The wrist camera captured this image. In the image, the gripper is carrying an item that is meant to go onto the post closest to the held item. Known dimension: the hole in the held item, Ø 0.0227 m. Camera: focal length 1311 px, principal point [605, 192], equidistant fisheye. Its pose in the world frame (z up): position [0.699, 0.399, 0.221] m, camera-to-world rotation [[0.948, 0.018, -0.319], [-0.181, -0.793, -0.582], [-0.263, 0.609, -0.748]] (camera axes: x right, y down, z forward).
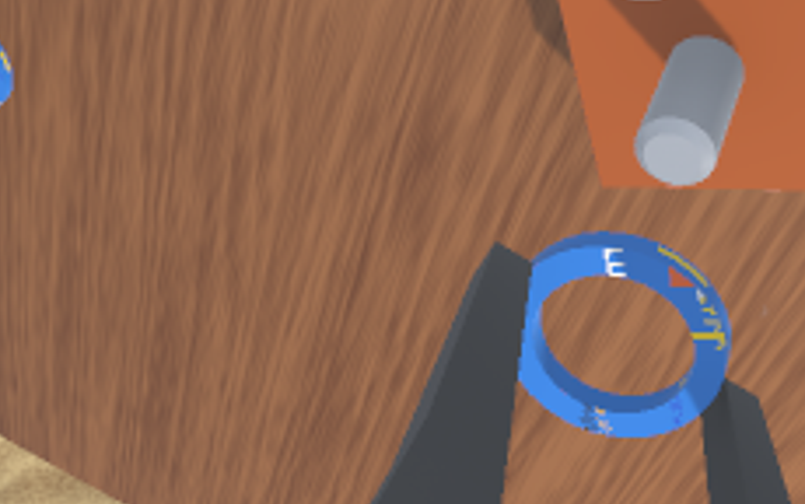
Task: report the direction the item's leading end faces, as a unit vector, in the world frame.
[-0.07, -0.18, -0.98]
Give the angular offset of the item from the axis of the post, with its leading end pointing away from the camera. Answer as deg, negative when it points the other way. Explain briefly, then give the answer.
If it were straight, the item would be seen about 47° from end-on
It's seen about 36° from end-on
Its tail end leans 47 - 36 = 11° closer to the camera, so its leading end points farther from the camera
Answer: 11
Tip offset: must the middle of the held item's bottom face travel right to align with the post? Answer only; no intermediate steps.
no
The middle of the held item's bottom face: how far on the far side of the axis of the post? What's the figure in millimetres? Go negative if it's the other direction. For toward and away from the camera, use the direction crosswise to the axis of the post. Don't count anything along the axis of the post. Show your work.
Leading end at [619, 329], post at [672, 159]
Gap along the axis ≈ 44.2 mm
Pushed straight on, it lands at [688, 143]
Its miss has a component of 19.9 px closer to the camera
Scale that way ≈ 4.74 px/mm
Offset = 19.9 / 4.74 = 4.2 mm
Answer: -4.2
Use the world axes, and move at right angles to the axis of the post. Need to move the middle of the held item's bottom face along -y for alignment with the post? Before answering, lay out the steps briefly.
Move right ≈ -1.6 mm, along [0.91, -0.42, 0.00]
Move farther from the camera ≈ 4.2 mm, along [-0.42, -0.91, 0.00]
y: -1.6 × -0.42 + 4.2 × -0.91 = -3.2 mm
Answer: yes
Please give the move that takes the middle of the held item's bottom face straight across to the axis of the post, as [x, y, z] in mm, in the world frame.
[-3.2, -3.1, 0.0]
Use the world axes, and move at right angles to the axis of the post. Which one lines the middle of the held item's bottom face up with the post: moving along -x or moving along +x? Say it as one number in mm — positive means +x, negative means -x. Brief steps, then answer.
Move right ≈ -1.6 mm, along [0.91, -0.42, 0.00]
Move farther from the camera ≈ 4.2 mm, along [-0.42, -0.91, 0.00]
x: -1.6 × 0.91 + 4.2 × -0.42 = -3.2 mm
Answer: -3.2
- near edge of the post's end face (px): [680, 136]
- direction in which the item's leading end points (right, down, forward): [0.22, -0.46, 0.86]
